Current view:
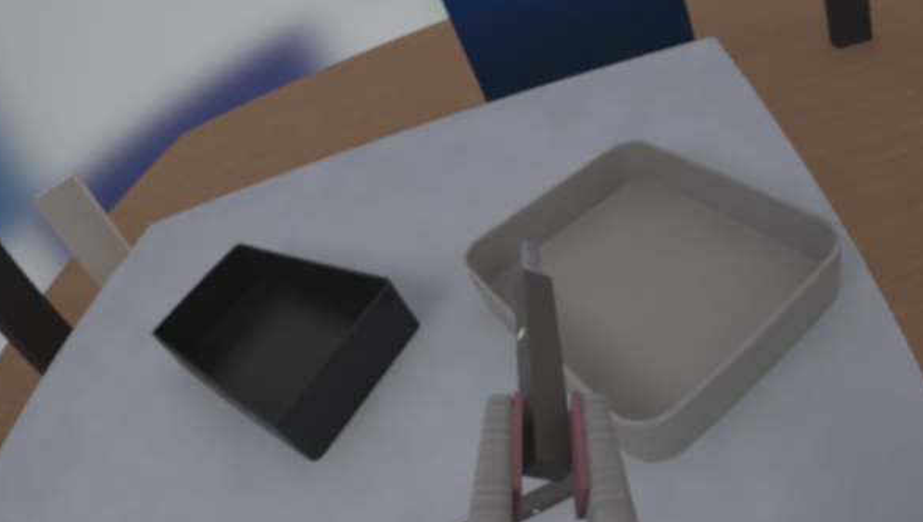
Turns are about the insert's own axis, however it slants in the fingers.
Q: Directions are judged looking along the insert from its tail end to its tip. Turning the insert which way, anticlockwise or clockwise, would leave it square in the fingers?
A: anticlockwise

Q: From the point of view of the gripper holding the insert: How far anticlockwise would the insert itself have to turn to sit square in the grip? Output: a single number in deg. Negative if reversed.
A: +23

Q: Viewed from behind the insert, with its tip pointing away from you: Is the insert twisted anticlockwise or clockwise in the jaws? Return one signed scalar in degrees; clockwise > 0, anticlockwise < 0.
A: +23

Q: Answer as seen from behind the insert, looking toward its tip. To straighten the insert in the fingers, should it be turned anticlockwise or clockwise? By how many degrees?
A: anticlockwise, 23 deg
